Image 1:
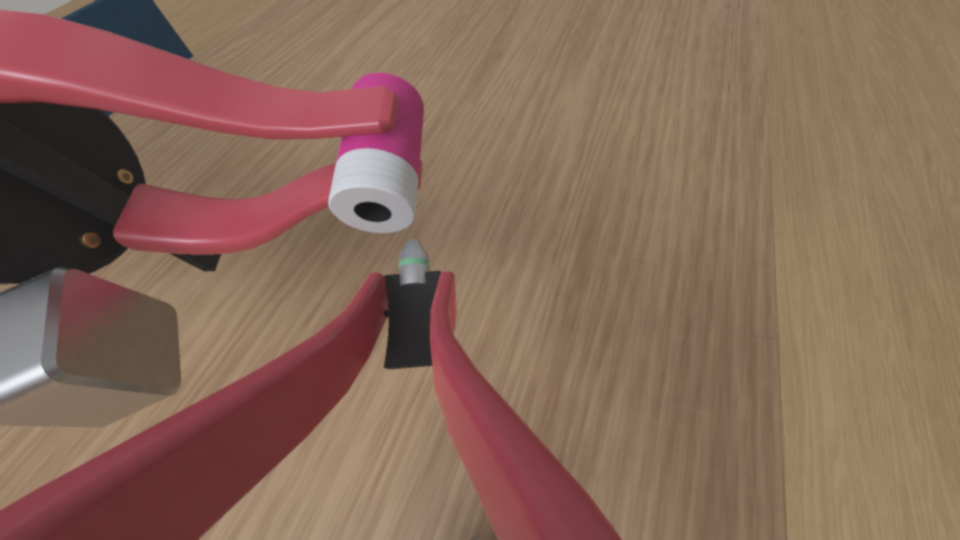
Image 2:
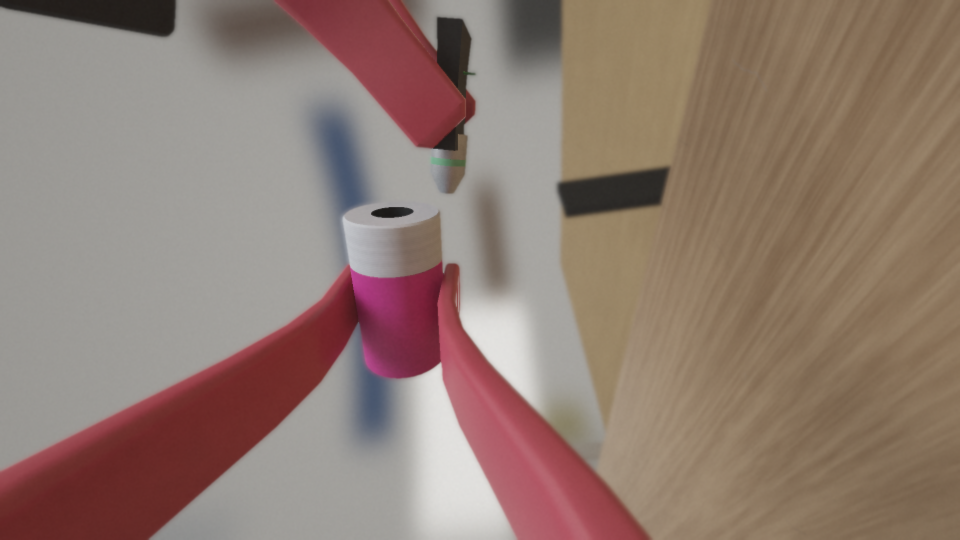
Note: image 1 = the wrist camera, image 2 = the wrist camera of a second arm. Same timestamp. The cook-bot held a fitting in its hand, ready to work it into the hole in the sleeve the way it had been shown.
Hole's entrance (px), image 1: [372, 212]
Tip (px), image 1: [413, 241]
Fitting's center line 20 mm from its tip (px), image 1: [415, 320]
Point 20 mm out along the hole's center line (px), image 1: [361, 293]
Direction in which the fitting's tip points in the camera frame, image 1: [-0.08, -0.94, 0.34]
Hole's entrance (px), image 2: [392, 212]
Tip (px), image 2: [446, 192]
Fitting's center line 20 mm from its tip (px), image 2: [452, 90]
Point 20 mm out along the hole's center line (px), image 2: [381, 103]
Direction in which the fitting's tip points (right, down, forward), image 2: [-0.09, 0.93, 0.35]
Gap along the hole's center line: 2.5 mm
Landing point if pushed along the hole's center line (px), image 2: [447, 203]
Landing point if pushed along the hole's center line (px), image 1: [414, 233]

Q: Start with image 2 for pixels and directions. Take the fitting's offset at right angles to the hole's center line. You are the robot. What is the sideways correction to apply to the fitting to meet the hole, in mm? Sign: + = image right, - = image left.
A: -11.5 mm

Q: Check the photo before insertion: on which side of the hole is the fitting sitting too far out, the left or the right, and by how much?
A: The right, 11.5 mm

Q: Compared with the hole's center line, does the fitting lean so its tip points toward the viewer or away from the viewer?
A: Toward

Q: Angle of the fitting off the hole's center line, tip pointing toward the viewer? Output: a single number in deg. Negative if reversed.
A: 3

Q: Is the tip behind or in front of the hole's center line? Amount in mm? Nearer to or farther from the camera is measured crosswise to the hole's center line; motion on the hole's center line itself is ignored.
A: 4.9 mm behind

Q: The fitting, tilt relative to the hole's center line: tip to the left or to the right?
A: Left

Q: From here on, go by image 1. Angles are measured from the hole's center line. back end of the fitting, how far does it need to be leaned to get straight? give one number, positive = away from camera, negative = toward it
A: -3°

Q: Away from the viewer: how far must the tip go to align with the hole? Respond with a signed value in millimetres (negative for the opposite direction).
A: -7.2

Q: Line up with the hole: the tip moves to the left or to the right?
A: Left

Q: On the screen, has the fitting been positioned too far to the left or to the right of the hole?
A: It has been positioned too far to the right.
